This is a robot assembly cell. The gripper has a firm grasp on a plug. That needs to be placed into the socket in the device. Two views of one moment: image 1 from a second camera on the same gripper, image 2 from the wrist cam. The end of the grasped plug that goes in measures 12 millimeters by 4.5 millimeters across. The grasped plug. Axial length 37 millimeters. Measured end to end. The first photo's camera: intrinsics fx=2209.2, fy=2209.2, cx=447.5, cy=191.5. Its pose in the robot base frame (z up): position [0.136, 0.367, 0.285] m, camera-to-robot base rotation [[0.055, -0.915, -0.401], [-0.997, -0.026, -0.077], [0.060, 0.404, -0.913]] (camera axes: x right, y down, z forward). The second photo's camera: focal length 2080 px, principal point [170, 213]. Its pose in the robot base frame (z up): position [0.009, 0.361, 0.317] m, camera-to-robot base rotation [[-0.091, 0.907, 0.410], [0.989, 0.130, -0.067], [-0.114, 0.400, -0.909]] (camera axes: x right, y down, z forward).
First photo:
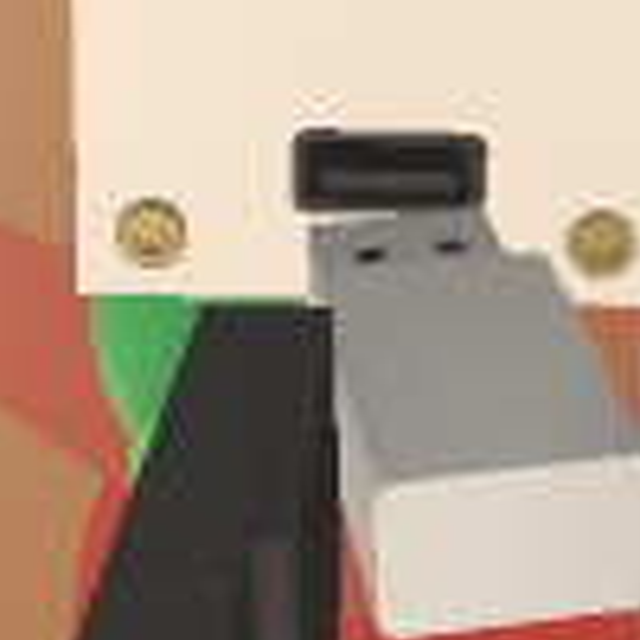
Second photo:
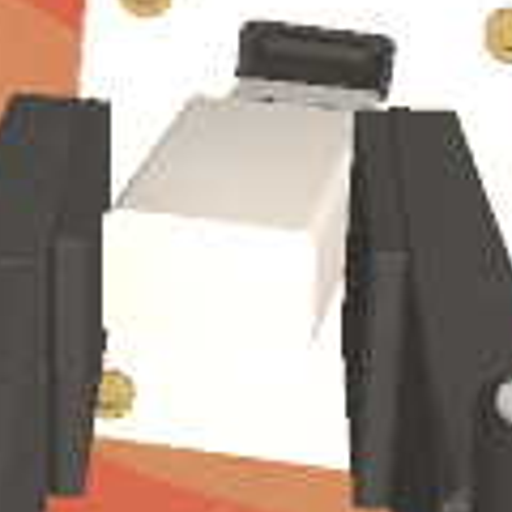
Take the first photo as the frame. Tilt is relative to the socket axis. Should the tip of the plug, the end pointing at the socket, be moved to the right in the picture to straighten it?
Yes
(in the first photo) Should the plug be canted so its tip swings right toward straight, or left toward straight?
Right
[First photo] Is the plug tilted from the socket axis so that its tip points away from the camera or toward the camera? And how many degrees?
Toward, 1 degree
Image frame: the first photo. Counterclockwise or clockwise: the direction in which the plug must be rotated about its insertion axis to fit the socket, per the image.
clockwise
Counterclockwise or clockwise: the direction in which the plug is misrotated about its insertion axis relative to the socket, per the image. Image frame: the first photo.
counterclockwise
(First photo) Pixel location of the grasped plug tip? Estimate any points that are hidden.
[396, 244]
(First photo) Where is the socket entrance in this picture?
[389, 173]
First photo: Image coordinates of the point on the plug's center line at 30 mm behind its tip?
[490, 477]
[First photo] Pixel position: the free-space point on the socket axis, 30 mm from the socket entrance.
[407, 371]
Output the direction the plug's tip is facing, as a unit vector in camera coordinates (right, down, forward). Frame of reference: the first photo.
[-0.19, -0.41, 0.89]
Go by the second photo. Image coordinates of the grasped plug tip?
[307, 108]
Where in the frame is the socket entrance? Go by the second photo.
[315, 61]
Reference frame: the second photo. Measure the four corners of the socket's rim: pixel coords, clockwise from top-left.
[250, 27], [386, 44], [379, 95], [244, 78]
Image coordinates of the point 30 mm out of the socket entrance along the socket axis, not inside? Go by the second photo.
[295, 190]
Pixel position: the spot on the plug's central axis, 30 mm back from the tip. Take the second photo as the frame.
[229, 245]
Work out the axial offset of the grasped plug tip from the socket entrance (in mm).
12 mm
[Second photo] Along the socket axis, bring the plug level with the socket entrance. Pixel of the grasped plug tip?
[314, 61]
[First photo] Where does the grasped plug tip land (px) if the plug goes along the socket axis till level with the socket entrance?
[389, 173]
